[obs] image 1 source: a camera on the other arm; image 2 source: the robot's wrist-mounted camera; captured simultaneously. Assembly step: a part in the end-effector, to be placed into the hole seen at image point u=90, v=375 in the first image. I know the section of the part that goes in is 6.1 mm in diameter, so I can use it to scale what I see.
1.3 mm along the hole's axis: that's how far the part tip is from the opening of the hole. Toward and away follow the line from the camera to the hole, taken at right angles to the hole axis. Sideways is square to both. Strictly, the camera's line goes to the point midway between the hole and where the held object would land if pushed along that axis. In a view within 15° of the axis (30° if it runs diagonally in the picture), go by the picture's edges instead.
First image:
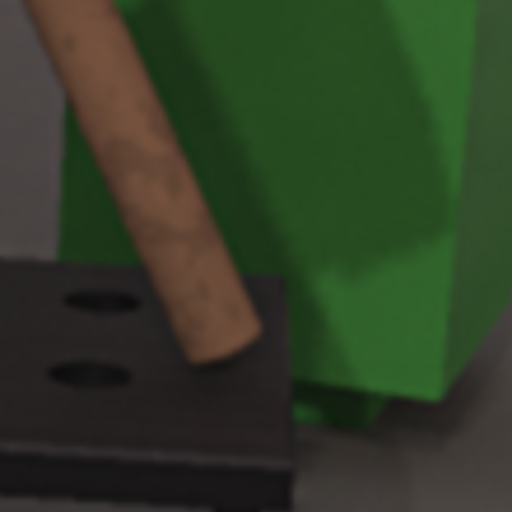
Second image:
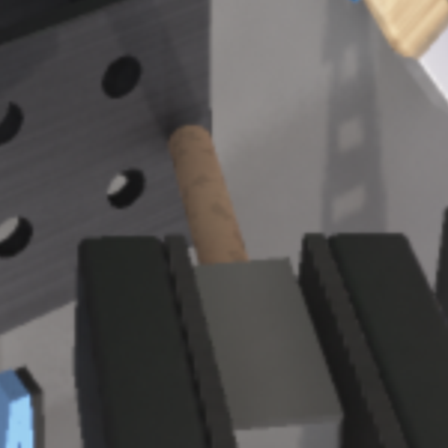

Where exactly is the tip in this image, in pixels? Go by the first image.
x=226, y=348
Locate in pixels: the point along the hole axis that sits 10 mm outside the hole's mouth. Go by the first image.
x=97, y=246
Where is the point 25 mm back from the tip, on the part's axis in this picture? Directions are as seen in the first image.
x=90, y=50
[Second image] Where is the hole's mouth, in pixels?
x=126, y=188
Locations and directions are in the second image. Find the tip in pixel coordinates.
x=189, y=141
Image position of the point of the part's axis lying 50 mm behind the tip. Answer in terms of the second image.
x=261, y=395
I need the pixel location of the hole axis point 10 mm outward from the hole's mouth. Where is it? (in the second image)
x=168, y=226
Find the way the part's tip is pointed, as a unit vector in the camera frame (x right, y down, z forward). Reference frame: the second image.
[-0.02, -0.43, 0.90]
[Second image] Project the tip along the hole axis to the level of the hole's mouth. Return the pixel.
x=184, y=137
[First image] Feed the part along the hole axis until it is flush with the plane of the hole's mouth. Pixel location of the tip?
x=225, y=364
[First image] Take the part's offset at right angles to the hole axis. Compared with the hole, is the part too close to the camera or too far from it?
Too far
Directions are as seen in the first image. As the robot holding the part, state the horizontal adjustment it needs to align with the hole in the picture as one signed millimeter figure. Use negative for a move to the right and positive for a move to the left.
+10.1 mm
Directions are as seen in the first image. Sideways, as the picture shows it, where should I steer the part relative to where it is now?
Further left
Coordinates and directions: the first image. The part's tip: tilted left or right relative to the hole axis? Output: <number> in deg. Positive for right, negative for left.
28
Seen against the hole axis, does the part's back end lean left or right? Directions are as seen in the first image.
left
